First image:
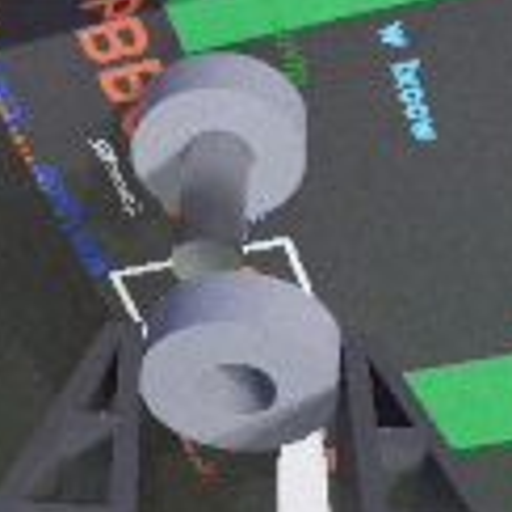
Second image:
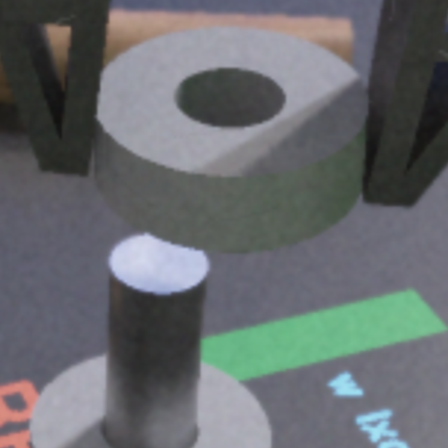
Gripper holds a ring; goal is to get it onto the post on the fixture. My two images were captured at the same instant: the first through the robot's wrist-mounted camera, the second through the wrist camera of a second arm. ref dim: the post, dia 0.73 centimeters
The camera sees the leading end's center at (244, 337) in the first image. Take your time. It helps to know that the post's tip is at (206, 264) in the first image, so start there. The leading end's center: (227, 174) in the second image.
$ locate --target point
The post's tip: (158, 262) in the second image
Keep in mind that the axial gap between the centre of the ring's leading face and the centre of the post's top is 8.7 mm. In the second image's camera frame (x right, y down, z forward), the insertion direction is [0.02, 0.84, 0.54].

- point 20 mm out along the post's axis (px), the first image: (189, 417)
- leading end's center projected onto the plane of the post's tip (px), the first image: (249, 273)
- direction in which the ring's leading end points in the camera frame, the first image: [0.14, -0.73, 0.67]
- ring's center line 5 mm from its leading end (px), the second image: (229, 116)
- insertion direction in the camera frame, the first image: [0.10, -0.72, 0.69]
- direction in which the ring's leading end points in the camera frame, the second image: [0.06, 0.83, 0.55]

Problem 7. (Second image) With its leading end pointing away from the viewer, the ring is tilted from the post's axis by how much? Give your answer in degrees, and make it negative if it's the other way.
1
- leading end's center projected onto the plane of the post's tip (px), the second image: (219, 270)

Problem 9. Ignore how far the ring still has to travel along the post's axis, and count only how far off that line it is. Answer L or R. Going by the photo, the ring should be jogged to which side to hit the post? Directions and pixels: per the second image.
L

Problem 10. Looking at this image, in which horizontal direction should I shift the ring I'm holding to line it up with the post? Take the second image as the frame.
To the left.

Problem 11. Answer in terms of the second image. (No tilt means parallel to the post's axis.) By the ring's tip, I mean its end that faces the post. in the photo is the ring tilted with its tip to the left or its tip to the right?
right

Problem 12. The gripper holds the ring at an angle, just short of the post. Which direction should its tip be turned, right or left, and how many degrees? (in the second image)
Left, 2 degrees
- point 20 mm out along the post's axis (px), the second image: (171, 33)
